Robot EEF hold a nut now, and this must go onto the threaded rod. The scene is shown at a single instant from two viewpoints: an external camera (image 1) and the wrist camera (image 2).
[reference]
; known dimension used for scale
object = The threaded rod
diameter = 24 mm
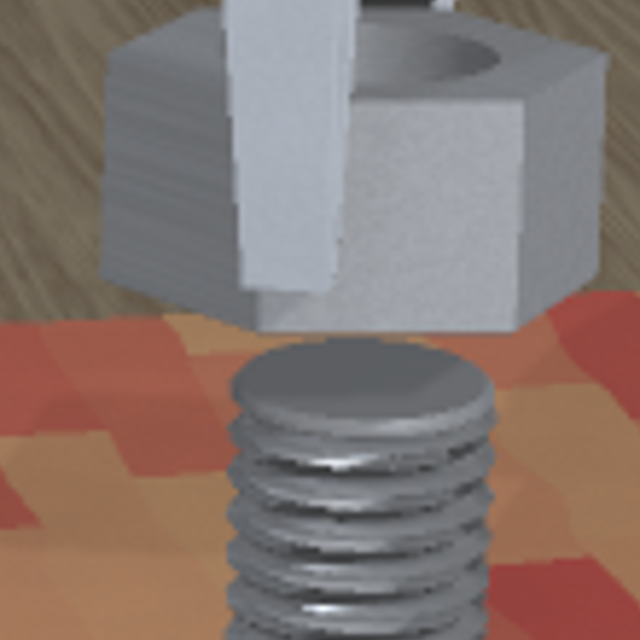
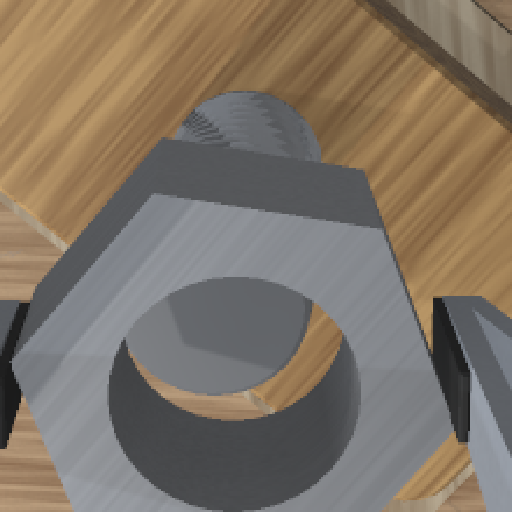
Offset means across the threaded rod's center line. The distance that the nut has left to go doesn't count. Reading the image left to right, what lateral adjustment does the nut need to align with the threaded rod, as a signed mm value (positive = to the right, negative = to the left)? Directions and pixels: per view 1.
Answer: +1 mm

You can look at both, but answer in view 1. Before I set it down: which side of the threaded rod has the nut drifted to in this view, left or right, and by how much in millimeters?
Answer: Left, 1 millimeter

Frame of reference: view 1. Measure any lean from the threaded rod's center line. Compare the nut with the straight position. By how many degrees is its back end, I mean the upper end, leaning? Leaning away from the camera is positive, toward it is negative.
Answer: +5°

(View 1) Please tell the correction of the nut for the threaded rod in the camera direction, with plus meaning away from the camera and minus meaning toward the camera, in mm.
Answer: -4 mm

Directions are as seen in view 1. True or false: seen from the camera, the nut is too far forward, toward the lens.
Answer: False

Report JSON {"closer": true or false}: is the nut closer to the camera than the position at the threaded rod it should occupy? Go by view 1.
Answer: {"closer": false}
